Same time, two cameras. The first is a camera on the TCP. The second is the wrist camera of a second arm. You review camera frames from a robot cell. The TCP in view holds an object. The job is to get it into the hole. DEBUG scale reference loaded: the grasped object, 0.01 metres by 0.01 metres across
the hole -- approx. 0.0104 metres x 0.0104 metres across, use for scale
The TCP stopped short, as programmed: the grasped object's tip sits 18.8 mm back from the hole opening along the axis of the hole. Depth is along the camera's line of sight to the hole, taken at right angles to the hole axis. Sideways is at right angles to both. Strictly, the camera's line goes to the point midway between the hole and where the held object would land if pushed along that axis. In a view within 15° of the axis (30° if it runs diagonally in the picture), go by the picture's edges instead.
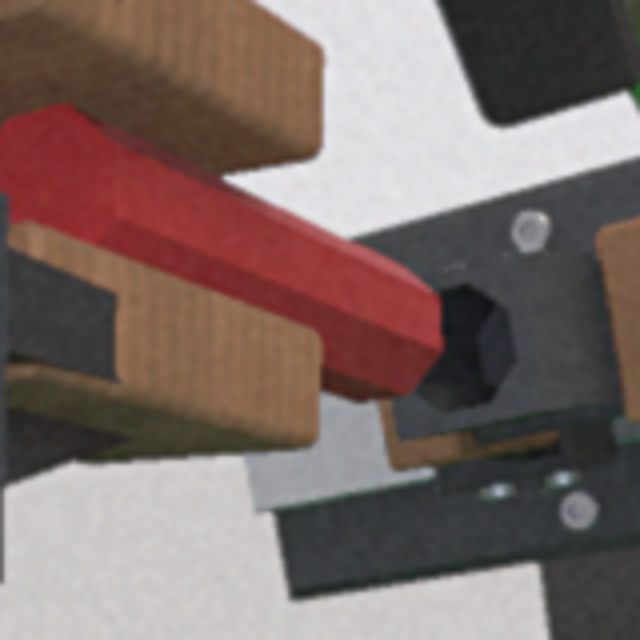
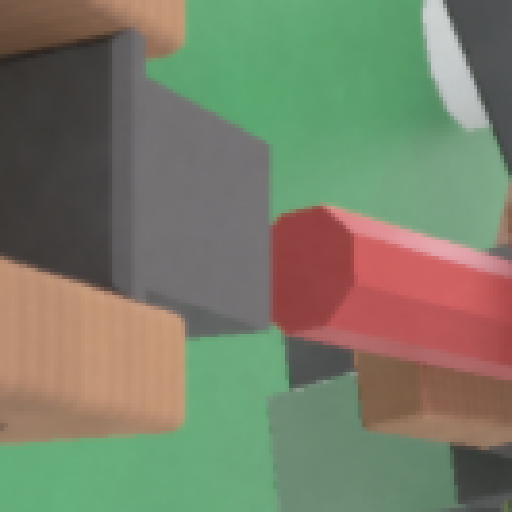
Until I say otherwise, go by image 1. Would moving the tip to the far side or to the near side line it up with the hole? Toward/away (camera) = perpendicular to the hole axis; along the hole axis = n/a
far side
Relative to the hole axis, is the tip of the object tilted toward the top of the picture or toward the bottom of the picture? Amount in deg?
10° down
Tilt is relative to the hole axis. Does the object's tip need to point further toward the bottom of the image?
No
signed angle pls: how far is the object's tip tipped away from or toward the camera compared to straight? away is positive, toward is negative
-2°
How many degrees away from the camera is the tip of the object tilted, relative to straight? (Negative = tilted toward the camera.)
-2°
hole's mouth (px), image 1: [455, 348]
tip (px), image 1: [379, 335]
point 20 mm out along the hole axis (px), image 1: [356, 352]
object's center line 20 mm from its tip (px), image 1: [249, 282]
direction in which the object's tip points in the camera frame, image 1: [0.55, 0.02, 0.83]
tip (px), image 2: [302, 269]
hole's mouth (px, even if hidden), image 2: [187, 248]
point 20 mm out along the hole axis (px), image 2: [297, 292]
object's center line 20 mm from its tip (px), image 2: [428, 301]
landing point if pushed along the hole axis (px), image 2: [199, 226]
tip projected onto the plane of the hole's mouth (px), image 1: [470, 333]
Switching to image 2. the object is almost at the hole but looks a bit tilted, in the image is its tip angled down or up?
its tip is angled down.
